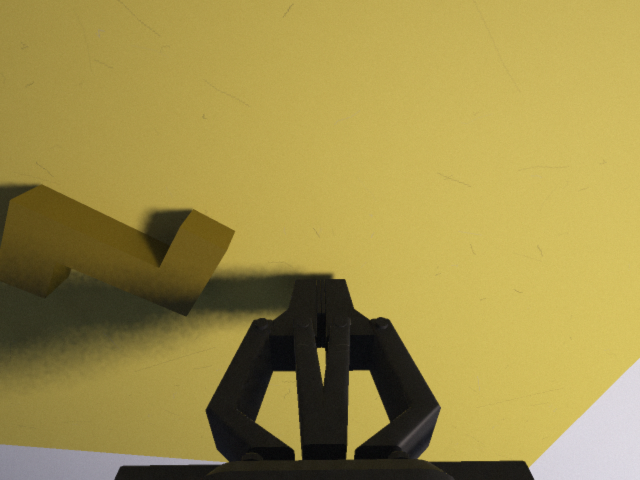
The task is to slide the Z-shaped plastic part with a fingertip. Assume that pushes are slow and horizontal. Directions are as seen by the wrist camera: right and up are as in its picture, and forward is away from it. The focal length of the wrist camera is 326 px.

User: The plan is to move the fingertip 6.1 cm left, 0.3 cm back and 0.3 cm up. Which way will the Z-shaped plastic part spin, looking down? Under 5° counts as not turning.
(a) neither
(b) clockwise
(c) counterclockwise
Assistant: b

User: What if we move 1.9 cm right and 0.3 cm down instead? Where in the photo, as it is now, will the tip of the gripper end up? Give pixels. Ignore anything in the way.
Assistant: (361, 303)
